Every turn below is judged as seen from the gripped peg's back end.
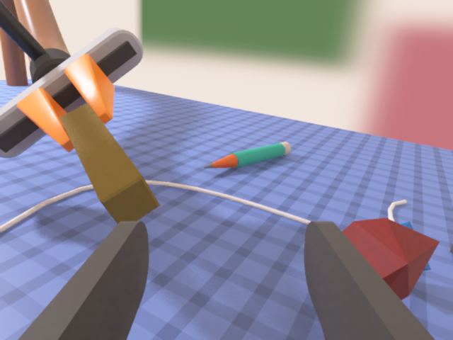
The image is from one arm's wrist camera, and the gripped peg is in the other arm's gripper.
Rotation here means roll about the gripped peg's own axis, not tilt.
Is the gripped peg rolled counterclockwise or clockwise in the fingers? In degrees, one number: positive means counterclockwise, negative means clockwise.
+10
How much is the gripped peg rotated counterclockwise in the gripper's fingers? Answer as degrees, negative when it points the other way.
+10
